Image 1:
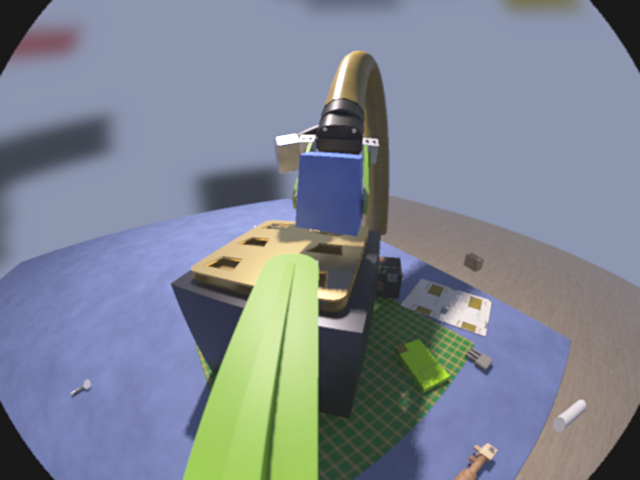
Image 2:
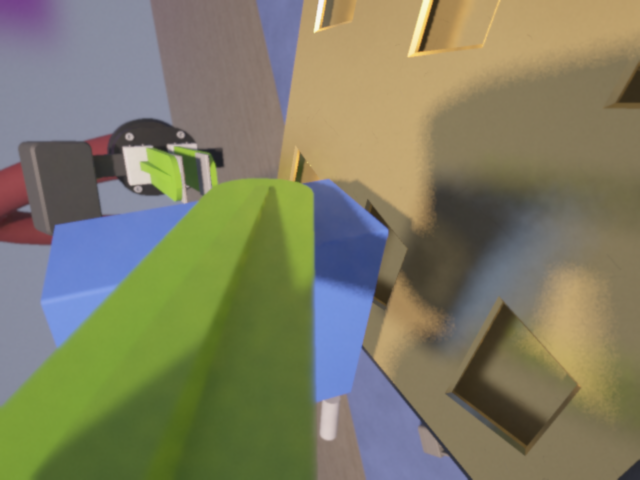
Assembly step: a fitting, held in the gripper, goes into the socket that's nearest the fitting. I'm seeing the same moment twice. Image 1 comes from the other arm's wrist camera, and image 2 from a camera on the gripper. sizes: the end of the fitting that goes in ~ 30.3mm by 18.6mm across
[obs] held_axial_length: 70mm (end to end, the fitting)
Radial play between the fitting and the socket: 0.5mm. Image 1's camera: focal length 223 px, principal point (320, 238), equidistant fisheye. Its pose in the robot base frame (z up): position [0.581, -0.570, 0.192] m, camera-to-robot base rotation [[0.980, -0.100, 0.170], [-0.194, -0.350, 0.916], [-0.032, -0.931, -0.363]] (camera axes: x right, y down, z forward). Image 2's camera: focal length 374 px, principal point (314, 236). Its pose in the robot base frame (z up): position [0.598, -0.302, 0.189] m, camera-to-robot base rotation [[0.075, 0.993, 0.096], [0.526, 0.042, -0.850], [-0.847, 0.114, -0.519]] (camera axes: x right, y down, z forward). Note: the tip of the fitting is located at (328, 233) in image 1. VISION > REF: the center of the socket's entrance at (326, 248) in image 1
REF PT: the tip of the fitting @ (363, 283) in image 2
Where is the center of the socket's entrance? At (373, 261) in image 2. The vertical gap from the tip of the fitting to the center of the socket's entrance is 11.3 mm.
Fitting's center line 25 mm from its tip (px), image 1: (330, 207)
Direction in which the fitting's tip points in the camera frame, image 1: [-0.03, 0.89, 0.46]
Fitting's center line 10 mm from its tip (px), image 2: (332, 290)
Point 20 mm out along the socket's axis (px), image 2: (321, 271)
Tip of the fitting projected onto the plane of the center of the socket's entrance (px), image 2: (392, 276)
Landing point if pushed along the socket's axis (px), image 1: (329, 244)
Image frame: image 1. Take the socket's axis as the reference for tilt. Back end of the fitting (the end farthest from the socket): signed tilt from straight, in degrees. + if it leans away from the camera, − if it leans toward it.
-6°
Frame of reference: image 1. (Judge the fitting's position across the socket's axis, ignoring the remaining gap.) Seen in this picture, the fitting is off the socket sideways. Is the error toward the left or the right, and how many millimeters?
Toward the right, 2.0 mm
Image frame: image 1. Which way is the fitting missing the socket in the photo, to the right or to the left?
It's missing it to the right.
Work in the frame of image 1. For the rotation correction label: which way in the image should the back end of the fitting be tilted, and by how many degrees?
Left, 4°
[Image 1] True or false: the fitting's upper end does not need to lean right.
true
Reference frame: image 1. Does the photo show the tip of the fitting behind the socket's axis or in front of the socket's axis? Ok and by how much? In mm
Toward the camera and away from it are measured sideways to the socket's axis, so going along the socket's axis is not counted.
8.9 mm behind
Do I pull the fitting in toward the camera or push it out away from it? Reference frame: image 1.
Pull it in toward the camera, 8.9 mm.
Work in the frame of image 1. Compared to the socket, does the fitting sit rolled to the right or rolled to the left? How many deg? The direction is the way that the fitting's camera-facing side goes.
1 degree right
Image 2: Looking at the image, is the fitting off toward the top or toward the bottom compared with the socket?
It's off toward the bottom of the image.
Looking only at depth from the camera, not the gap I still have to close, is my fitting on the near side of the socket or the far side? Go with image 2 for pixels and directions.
It's on the near side.
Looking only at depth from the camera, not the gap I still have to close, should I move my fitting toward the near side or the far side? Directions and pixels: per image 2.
Toward the far side.
